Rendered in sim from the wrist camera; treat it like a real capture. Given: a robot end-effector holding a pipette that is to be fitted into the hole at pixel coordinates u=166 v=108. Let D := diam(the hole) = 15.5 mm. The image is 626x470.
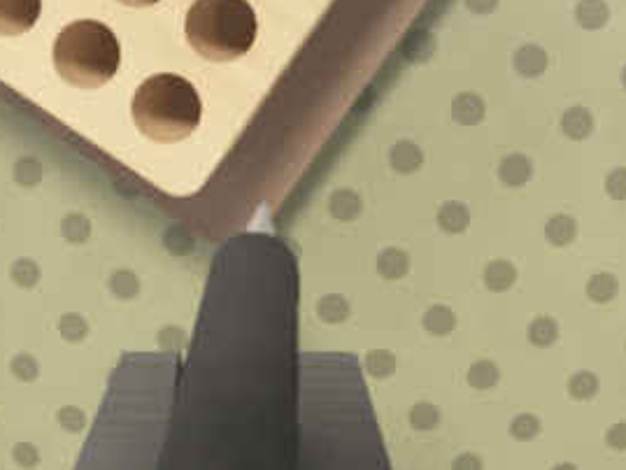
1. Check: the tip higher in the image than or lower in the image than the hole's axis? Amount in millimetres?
18.2 mm lower
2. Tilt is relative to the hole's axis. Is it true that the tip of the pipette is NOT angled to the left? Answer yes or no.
no
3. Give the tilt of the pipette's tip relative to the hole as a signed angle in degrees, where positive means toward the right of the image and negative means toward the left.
-4.0°
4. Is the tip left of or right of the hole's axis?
right
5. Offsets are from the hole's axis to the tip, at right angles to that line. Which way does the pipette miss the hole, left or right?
right
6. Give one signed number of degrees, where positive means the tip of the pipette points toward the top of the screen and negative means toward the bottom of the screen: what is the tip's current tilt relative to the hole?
2.2
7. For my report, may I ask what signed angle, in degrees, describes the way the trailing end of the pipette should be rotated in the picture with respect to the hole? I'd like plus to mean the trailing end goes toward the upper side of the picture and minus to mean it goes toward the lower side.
+2.2°
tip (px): (263, 207)
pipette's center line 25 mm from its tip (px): (258, 244)
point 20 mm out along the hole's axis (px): (145, 121)
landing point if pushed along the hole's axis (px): (270, 193)
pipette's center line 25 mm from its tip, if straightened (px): (248, 238)
